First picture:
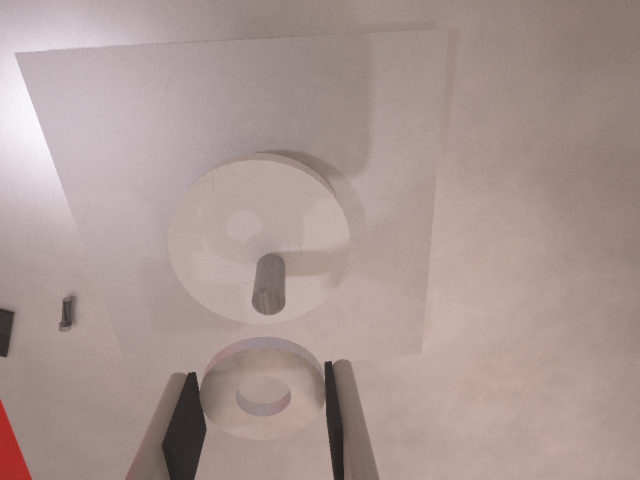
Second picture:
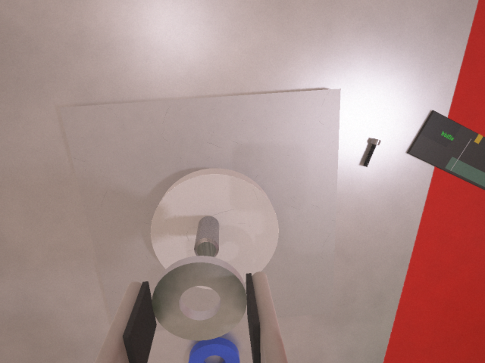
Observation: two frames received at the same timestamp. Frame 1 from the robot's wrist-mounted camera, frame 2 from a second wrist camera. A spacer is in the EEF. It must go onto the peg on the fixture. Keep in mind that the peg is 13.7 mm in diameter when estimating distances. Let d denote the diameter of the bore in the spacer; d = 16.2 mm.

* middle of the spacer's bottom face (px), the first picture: (264, 384)
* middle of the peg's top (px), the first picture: (268, 303)
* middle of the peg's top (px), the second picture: (206, 250)
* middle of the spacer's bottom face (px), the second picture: (200, 294)
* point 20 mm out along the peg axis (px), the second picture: (204, 272)
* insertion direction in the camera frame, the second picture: [-0.07, -0.28, 0.96]
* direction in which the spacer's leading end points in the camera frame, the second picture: [-0.07, -0.29, 0.96]
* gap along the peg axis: 39 mm
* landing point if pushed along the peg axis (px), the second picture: (205, 246)
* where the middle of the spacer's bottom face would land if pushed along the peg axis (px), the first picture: (269, 309)
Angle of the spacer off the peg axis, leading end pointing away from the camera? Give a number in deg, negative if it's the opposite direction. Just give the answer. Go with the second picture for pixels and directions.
0
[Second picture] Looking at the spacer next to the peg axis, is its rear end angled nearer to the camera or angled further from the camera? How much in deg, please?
0°
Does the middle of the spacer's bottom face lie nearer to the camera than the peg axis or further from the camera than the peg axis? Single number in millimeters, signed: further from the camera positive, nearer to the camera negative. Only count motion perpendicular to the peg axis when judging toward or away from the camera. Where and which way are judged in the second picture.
-3
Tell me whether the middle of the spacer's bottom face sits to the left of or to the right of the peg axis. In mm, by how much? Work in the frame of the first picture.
0 mm
